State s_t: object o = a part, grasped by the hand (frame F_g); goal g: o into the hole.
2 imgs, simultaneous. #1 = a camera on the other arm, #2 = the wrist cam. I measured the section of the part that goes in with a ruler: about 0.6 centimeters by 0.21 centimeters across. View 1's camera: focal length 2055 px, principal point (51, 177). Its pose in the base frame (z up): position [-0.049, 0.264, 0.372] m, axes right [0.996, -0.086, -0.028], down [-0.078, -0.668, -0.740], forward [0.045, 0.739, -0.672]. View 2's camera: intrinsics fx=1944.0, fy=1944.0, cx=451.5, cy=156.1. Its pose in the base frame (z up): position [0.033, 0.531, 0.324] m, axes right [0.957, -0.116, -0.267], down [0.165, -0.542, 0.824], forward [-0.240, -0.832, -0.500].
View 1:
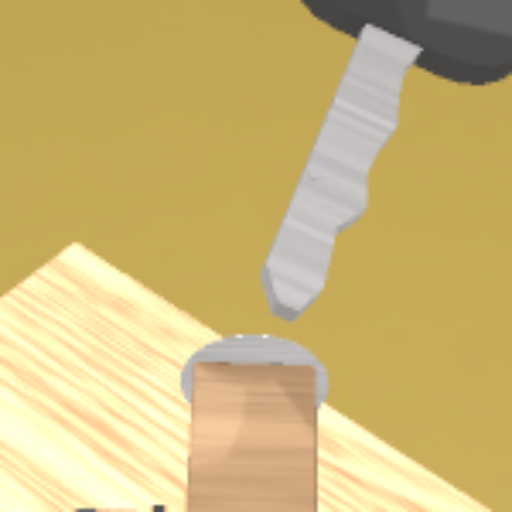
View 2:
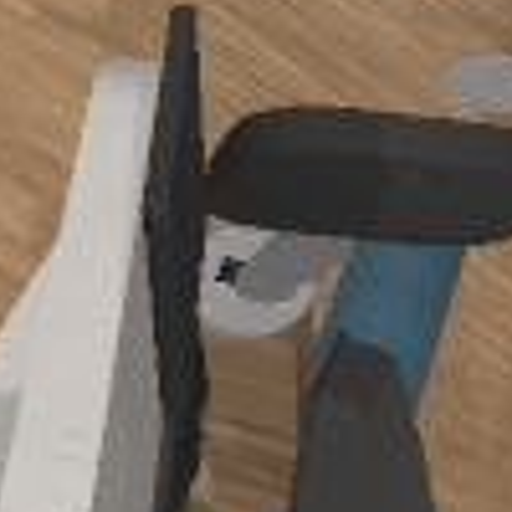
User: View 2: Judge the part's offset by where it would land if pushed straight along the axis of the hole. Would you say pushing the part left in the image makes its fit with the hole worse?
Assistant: No
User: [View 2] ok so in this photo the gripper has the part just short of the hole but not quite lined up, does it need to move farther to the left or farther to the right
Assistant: farther to the left
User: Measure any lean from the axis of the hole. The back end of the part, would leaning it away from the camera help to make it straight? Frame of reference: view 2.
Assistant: Yes
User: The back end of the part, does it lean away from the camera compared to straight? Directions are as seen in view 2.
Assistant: No
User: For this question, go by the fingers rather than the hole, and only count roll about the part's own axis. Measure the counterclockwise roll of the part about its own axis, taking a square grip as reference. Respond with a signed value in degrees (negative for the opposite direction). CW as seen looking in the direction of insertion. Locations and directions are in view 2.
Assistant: -1
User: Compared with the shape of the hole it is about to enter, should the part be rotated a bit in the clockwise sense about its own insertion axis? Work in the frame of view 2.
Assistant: Yes
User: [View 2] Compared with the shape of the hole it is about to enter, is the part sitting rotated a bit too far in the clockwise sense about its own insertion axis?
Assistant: No
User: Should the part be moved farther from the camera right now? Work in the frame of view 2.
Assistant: Yes
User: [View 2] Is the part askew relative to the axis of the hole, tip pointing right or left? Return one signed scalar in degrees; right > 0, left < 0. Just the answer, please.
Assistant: -12
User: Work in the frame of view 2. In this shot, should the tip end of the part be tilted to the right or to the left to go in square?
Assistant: It should be tilted to the right.
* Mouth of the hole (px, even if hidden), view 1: (254, 384)
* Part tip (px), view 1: (284, 312)
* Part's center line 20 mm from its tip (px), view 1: (357, 132)
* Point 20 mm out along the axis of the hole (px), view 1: (258, 212)
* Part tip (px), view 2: (262, 291)
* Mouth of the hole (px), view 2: (252, 277)
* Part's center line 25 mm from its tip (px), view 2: (326, 234)
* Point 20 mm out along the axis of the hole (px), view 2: (242, 176)
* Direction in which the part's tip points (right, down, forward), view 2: [-0.29, 0.25, 0.92]
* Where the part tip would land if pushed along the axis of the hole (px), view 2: (264, 314)
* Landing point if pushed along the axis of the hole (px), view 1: (284, 358)
